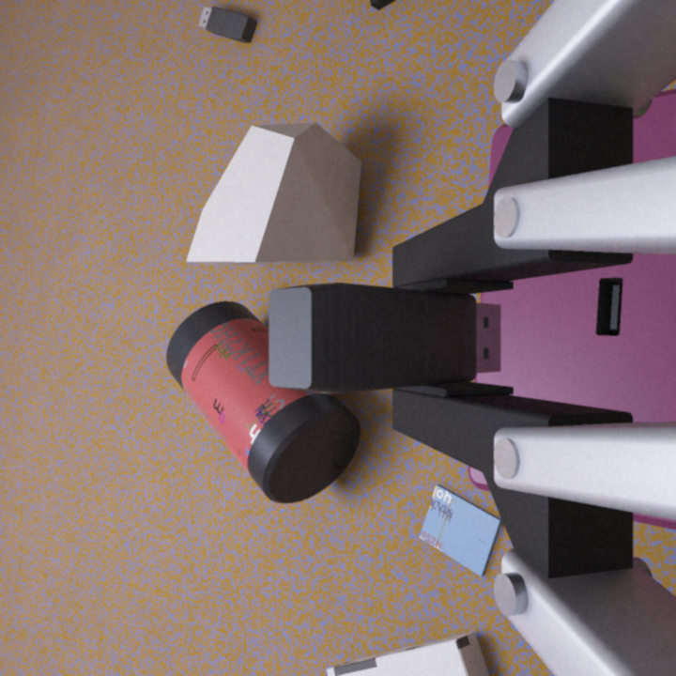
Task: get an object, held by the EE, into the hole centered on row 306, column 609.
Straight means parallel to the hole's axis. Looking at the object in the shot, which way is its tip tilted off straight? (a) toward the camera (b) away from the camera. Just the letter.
b
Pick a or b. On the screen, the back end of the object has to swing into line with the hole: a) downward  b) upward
b
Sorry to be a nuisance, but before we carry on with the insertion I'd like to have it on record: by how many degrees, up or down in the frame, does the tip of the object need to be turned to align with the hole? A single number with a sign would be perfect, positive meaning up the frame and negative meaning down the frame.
-4°
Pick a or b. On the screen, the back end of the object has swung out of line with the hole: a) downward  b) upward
a
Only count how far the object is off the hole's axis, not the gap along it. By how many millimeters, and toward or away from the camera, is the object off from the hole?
3 mm away from the camera.
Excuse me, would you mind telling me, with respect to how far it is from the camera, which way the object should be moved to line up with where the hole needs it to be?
Nearer the camera
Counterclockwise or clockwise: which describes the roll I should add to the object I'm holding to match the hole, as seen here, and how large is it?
Clockwise, 2°.
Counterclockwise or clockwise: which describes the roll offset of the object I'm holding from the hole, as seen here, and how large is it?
Counterclockwise, 2°.
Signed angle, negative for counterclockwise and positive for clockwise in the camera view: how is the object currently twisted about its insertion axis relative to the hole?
-2°
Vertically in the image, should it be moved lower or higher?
Higher
